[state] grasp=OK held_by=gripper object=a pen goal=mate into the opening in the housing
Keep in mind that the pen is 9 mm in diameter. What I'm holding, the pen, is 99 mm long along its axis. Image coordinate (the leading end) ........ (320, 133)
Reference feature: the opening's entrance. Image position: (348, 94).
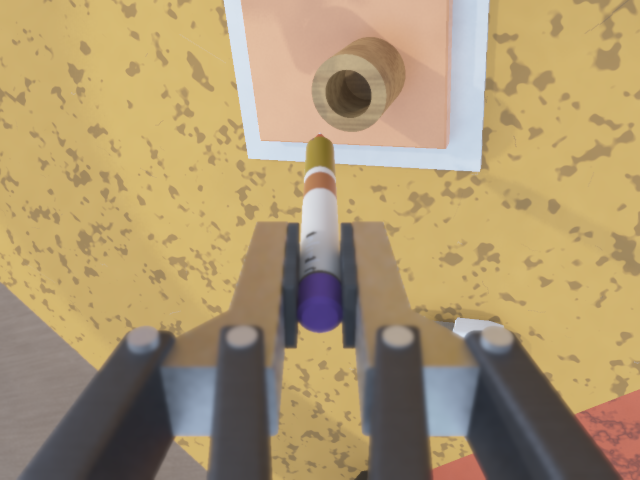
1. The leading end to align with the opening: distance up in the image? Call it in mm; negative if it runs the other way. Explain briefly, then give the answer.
Leading end at (320, 133), opening at (348, 94)
Gap along the axis ≈ 4.8 mm
Pushed straight in, it lands at (324, 129)
Its miss has a component of 37.5 px down in the image
Scale that way ≈ 2.89 px/mm
Offset = 37.5 / 2.89 = 13.0 mm
Answer: 13.0
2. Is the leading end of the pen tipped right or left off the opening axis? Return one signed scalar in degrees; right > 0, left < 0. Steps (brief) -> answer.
Leading end at (320, 133)
50 mm back along its center line: (320, 201)
If it were straight, that would be at (255, 196)
The difference has a component of 60.8 px right
At about 3.52 px/mm, that's 60.8 / 3.52 = 17.3 mm
Its back end leans asin(17.3 / 50) = 20° that way, so its leading end points left
Answer: -20
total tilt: 20 deg
